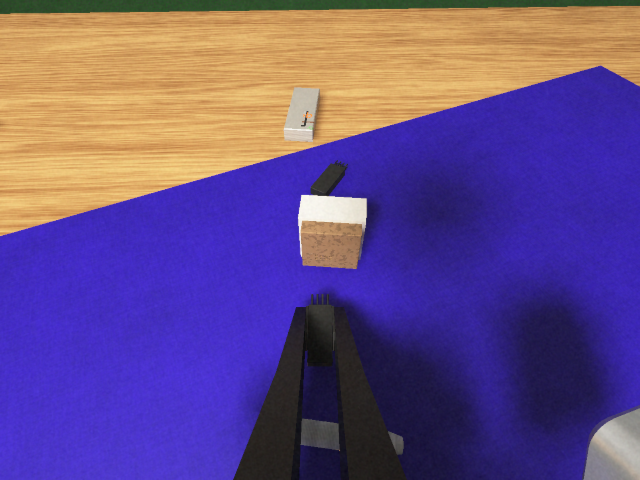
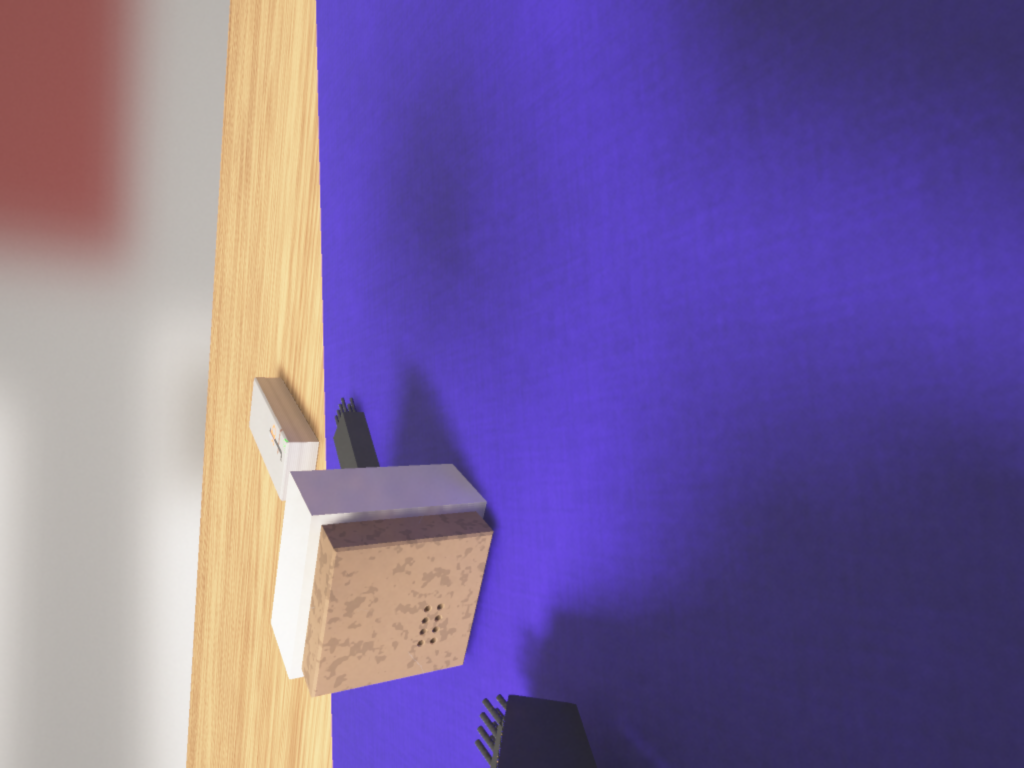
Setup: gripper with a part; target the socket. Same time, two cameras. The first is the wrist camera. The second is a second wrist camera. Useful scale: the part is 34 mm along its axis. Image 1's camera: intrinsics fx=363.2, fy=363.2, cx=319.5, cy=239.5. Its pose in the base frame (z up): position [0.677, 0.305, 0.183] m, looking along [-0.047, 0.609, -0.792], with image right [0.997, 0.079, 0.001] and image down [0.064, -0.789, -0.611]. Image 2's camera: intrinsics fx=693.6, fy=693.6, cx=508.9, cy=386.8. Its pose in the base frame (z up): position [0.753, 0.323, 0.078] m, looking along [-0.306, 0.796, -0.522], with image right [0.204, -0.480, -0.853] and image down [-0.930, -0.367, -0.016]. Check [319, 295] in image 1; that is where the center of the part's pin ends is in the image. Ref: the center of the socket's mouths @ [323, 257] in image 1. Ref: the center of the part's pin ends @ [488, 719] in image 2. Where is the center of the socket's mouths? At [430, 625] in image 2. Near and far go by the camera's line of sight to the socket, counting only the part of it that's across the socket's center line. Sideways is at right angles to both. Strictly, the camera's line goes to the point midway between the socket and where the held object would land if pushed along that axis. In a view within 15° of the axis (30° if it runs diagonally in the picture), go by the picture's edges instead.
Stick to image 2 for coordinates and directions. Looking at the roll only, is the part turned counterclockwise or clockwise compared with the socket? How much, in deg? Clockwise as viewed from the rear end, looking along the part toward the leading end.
0°
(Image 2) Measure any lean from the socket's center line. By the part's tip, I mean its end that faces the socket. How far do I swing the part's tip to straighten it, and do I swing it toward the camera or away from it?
3°, toward the camera
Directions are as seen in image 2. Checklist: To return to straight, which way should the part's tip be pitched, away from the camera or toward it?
The tip should be pitched 3° toward the camera.
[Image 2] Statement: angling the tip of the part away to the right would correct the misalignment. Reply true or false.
true
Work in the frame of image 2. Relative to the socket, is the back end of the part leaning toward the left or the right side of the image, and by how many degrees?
Toward the right side, 4 degrees
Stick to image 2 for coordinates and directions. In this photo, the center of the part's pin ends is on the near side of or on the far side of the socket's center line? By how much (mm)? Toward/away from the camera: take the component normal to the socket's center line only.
0 mm
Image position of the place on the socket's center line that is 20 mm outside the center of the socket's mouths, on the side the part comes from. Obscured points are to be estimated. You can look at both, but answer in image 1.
[320, 290]
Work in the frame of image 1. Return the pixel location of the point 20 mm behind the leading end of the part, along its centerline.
[319, 334]
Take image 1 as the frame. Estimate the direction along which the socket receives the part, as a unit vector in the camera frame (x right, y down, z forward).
[0.08, -0.79, 0.61]
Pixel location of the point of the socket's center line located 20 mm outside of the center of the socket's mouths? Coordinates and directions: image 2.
[479, 705]
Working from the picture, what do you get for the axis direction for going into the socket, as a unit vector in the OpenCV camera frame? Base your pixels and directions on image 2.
[-0.48, -0.37, 0.80]
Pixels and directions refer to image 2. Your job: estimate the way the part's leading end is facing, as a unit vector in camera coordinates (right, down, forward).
[-0.53, -0.29, 0.80]
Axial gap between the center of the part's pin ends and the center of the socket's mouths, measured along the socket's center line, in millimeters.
23 mm
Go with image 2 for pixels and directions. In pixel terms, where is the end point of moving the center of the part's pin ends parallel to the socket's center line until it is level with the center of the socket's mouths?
[430, 625]
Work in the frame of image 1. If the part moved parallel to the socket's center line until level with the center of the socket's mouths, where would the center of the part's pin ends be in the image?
[323, 257]
